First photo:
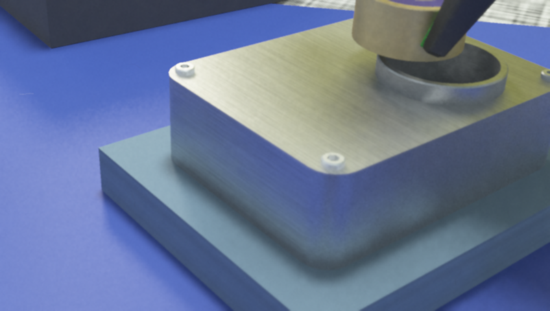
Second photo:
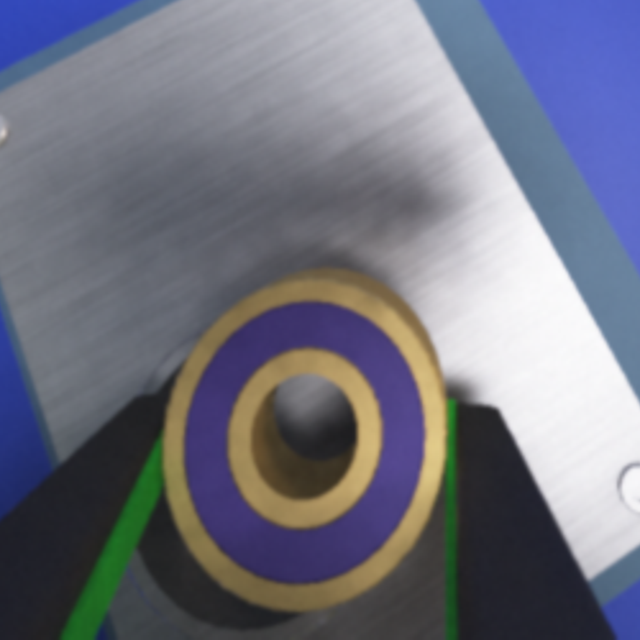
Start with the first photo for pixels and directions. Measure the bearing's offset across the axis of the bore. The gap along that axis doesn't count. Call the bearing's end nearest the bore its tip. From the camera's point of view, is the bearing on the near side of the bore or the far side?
The far side.
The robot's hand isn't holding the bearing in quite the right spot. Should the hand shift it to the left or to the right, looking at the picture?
It should shift it to the right.
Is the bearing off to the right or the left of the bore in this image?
The left
